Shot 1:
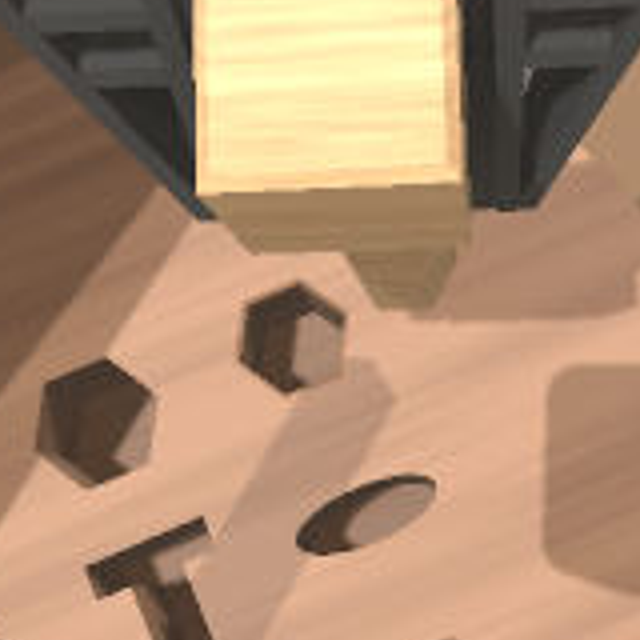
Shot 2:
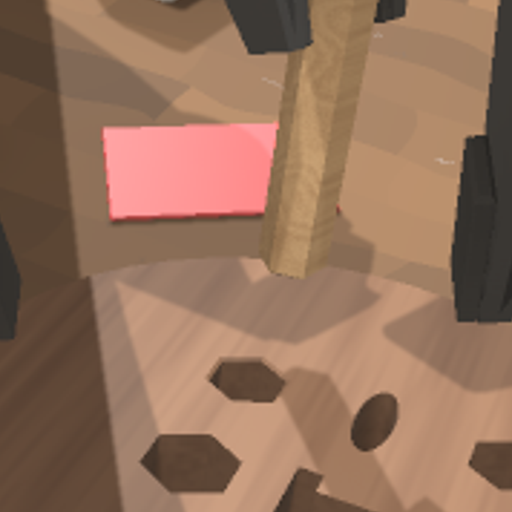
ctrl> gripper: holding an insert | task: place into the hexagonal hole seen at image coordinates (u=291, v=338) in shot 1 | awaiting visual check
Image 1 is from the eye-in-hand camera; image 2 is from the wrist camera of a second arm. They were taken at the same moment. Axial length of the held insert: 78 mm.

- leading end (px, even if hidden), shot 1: (404,263)
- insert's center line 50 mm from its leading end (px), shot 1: (363,157)
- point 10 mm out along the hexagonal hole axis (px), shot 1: (282,326)
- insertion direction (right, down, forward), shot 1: [0.06, 0.16, 0.99]
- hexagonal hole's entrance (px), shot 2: (248,378)
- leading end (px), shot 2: (291,262)
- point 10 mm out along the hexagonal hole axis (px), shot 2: (256,332)
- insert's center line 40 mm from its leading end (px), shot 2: (327,52)
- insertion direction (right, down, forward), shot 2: [-0.13, 0.78, 0.61]
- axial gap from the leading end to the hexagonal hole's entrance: 16 mm
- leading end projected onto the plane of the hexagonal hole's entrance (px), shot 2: (277,335)
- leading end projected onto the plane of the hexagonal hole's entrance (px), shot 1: (408,288)
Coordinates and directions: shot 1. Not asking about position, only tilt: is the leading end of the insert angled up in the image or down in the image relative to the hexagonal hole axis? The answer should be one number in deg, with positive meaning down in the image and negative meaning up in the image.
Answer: -1
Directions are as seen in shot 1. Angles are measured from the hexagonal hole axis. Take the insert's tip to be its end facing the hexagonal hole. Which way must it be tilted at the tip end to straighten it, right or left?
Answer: left
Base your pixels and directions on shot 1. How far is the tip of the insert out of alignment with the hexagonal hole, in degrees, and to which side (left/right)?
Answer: 2 degrees, right
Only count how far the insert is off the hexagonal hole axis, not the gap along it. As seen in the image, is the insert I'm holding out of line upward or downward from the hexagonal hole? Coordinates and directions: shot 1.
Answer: upward
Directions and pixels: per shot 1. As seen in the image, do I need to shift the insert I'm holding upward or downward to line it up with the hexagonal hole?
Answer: downward
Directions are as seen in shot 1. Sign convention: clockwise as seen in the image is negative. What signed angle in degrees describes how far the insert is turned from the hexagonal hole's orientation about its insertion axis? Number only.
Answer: -22
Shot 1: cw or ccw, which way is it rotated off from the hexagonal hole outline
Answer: cw
